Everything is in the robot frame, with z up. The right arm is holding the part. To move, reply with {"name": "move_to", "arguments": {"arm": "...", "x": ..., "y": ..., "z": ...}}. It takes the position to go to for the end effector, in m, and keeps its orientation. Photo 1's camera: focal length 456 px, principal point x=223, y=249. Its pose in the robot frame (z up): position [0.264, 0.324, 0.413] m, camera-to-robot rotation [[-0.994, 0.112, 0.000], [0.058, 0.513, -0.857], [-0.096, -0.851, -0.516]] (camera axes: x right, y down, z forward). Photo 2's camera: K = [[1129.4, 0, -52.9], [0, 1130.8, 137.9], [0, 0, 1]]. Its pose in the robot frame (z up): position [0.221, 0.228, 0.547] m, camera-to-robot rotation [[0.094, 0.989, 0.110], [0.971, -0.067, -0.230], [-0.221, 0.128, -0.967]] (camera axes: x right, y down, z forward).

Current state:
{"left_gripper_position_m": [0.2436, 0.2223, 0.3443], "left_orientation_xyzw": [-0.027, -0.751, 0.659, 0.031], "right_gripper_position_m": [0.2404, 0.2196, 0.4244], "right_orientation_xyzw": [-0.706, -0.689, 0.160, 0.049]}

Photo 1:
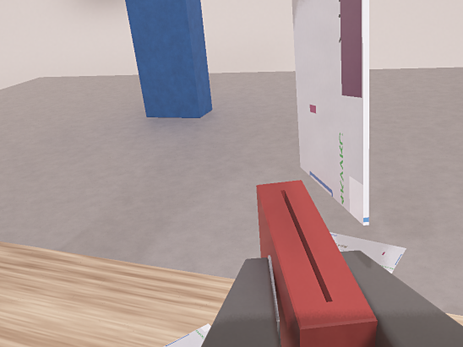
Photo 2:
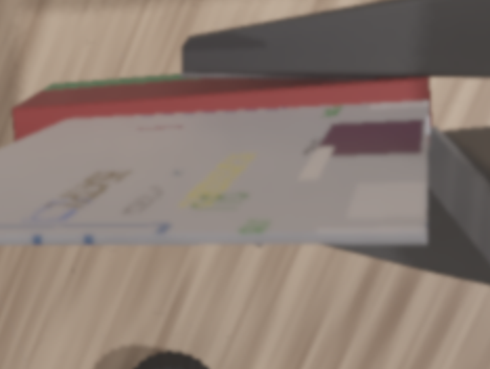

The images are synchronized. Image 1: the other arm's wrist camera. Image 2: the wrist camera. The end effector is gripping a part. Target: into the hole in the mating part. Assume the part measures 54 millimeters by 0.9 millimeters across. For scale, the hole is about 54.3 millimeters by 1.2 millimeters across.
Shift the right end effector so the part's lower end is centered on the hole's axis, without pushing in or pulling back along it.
{"name": "move_to", "arguments": {"arm": "right", "x": 0.2454, "y": 0.2159, "z": 0.4244}}
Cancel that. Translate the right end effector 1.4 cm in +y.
{"name": "move_to", "arguments": {"arm": "right", "x": 0.2404, "y": 0.2336, "z": 0.4244}}
